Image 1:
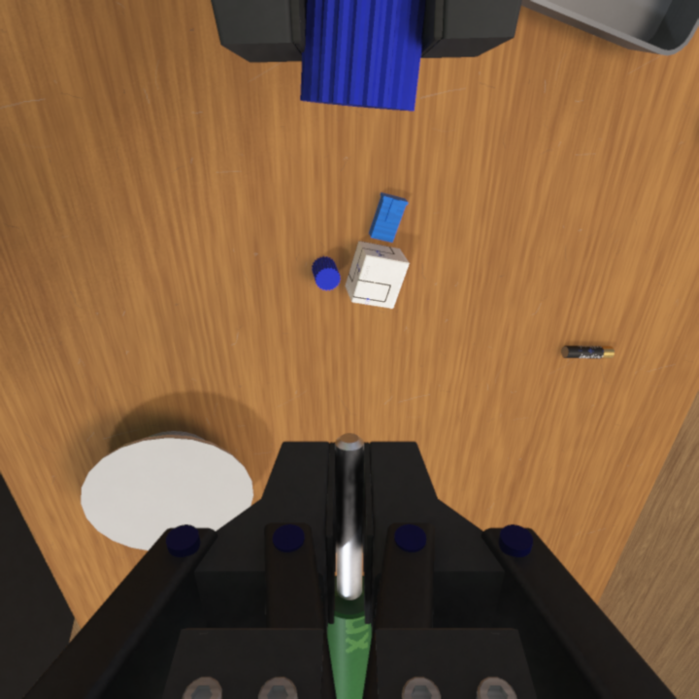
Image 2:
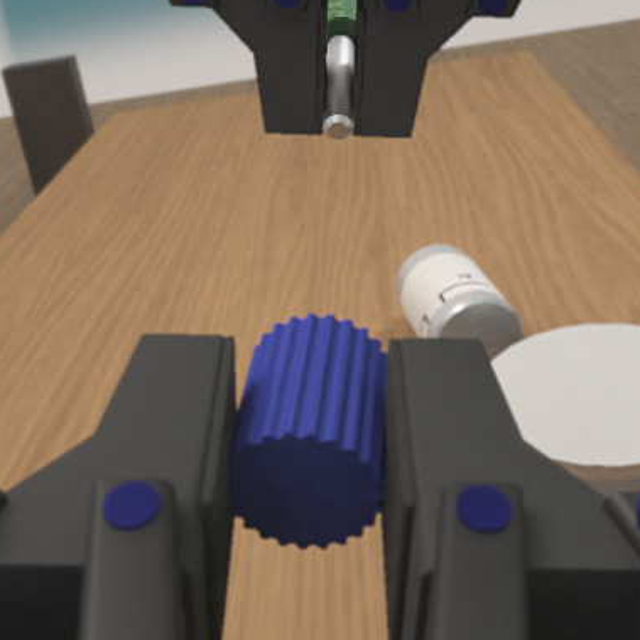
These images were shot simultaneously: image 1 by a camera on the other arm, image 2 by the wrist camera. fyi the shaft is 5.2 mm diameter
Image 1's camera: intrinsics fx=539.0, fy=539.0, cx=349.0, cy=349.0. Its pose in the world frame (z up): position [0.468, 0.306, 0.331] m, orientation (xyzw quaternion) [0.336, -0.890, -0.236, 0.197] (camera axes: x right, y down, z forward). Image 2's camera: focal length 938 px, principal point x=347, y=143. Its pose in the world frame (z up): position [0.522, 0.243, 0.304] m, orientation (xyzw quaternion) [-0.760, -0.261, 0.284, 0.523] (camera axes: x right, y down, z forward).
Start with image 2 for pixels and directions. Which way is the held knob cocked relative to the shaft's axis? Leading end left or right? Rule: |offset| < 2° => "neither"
Right
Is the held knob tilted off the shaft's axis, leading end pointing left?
No
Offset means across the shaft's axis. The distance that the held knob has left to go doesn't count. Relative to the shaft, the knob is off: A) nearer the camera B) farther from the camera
B
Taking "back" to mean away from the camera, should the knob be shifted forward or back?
forward
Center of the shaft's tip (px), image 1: x=349, y=438
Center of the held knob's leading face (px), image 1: x=357, y=105
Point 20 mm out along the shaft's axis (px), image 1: x=349, y=334
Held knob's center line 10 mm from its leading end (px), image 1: x=363, y=26
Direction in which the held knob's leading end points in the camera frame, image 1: [-0.08, 0.92, 0.39]
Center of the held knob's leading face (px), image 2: x=321, y=369
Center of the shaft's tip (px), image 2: x=338, y=131
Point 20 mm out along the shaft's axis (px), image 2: x=336, y=193
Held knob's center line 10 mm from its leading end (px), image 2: x=311, y=432
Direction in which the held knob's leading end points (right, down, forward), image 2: [0.09, -0.47, 0.88]
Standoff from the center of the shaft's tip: 54.4 mm
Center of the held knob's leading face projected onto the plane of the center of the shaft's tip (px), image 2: x=330, y=147
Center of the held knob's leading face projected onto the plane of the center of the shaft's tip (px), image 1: x=355, y=428
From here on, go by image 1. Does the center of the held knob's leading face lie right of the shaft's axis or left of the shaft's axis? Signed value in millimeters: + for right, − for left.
1.1
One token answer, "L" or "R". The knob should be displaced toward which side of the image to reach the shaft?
L
